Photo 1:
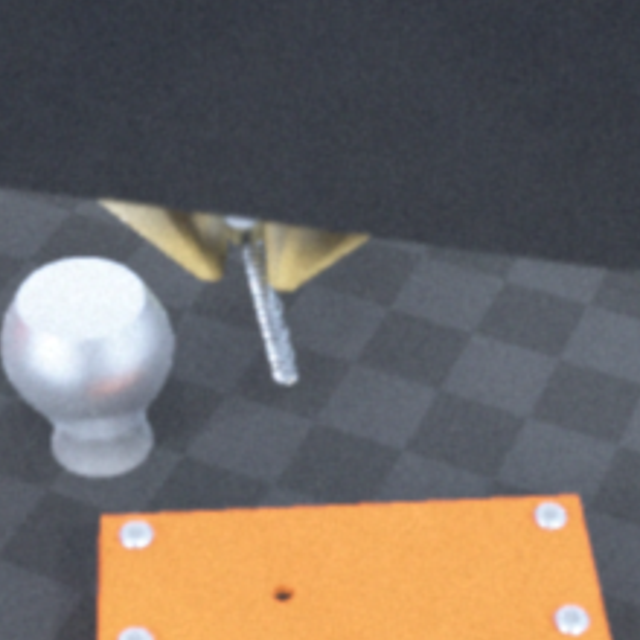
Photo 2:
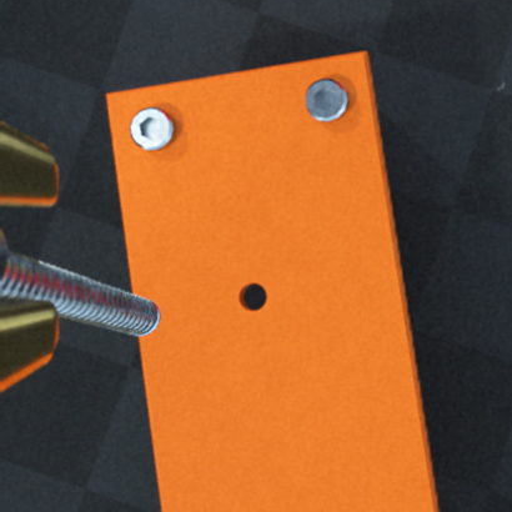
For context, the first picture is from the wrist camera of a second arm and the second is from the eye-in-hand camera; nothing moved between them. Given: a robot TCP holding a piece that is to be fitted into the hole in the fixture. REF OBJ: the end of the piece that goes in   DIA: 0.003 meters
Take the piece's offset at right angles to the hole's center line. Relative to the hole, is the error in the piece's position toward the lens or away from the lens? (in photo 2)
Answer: Toward the lens
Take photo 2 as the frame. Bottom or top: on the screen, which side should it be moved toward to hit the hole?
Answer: top
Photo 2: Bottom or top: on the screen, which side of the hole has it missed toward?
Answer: bottom
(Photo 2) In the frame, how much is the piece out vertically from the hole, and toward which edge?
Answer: 1 mm, toward the bottom edge
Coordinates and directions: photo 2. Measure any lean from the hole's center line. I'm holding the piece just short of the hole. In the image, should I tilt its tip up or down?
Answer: Up
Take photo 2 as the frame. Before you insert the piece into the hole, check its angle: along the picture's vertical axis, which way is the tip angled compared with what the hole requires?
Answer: Down
